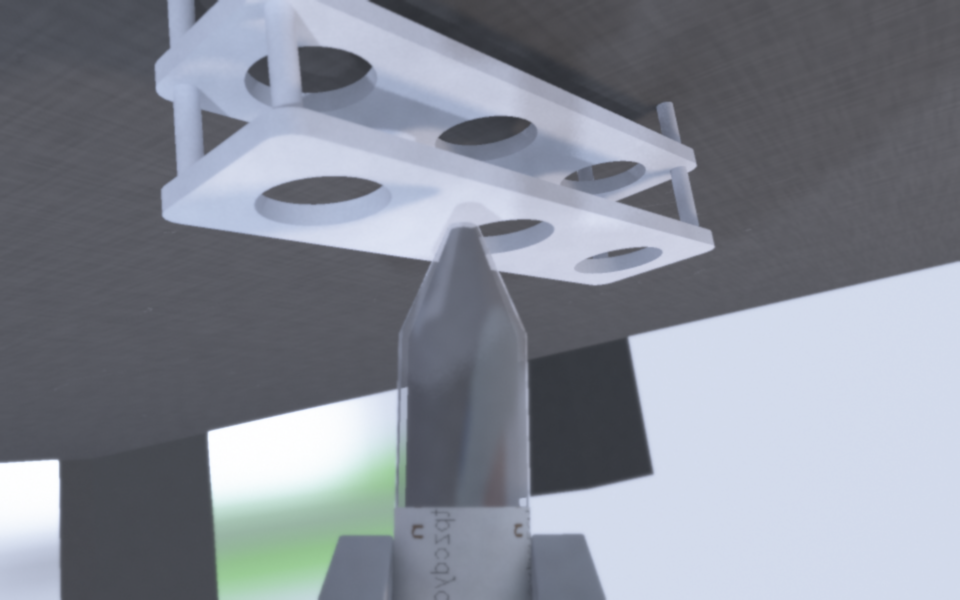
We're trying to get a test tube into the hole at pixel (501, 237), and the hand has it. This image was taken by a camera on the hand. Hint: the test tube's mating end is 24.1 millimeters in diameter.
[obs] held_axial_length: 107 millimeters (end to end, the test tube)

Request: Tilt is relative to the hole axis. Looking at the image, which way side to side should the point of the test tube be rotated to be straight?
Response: Left
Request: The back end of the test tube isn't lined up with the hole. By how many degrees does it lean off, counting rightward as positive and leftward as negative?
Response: -8°
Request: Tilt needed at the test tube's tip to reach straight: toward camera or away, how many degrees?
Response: Toward, 2°
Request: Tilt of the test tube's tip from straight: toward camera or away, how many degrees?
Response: Away, 2°
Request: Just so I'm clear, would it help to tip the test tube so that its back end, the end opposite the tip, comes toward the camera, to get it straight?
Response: No
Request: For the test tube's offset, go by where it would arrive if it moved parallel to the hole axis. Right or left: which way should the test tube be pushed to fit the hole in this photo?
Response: It should be pushed to the right.
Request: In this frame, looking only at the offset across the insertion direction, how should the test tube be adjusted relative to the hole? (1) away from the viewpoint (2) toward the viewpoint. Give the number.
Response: 1
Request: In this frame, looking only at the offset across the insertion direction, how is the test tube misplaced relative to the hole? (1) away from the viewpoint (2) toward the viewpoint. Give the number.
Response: 2
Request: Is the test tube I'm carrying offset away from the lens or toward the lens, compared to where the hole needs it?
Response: It's offset toward the lens.
